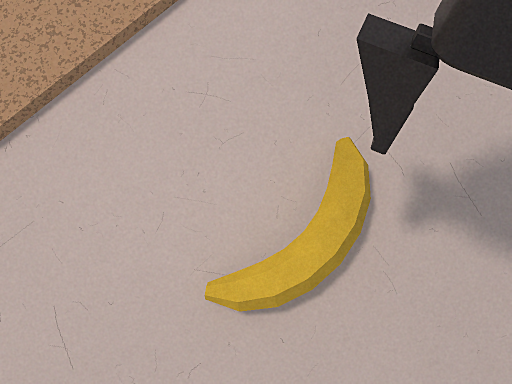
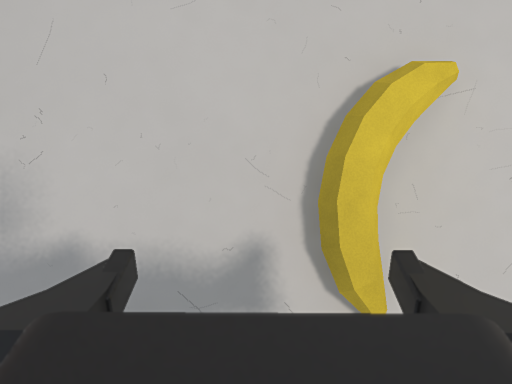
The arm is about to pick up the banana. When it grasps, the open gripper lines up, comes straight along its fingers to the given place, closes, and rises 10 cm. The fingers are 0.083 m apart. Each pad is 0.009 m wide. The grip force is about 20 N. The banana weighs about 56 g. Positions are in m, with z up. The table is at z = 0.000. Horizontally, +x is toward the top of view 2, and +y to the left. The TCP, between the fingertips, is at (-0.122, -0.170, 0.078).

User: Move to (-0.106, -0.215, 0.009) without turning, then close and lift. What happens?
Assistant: It's held firmly, and lifts cleanly.

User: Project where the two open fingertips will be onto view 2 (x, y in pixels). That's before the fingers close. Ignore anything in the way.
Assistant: (269, 221) and (440, 221)

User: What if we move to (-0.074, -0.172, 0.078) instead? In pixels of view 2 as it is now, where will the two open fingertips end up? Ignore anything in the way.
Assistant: (146, 120) and (391, 120)

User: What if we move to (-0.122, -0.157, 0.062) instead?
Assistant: (115, 259) and (342, 260)

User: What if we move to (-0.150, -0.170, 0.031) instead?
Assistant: (165, 322) and (360, 324)

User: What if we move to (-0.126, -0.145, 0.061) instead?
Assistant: (81, 271) and (307, 272)

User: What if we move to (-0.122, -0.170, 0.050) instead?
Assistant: (156, 259) and (368, 260)

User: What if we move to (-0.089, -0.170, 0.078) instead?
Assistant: (139, 165) and (386, 165)

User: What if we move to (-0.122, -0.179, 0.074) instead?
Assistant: (167, 263) and (414, 264)
